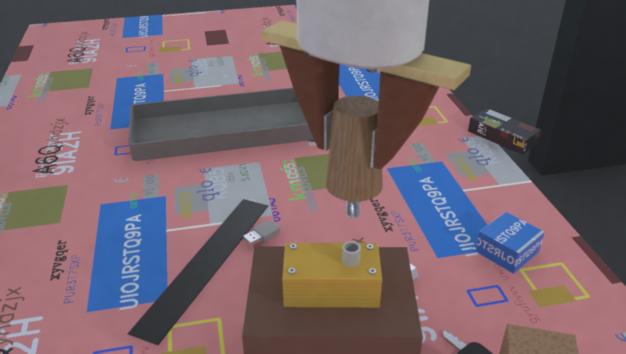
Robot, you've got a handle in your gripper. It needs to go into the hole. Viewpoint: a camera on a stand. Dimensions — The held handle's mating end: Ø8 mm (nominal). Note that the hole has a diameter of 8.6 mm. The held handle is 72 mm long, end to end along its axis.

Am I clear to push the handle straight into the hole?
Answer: Yes. It's lined up and straight, so push it straight in.
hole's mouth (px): (351, 247)
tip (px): (352, 214)
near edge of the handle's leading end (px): (352, 218)
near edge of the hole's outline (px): (351, 252)
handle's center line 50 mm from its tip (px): (356, 141)
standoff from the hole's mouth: 25.8 mm
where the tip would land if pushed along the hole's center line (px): (351, 247)
